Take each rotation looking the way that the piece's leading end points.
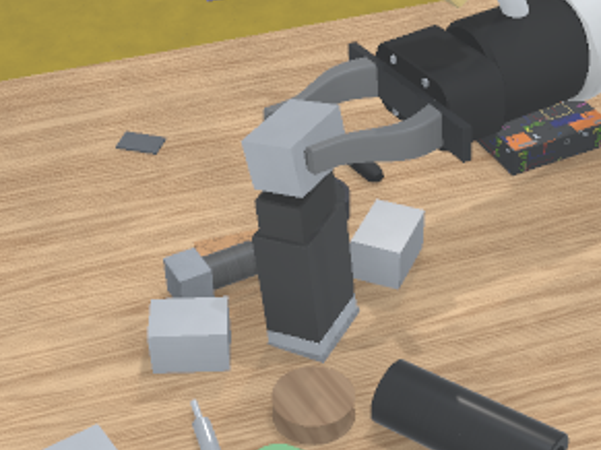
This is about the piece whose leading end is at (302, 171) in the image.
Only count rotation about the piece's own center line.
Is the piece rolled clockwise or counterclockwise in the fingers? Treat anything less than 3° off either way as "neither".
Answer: Counterclockwise

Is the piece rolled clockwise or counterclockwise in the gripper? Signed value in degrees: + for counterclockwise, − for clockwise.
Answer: 28
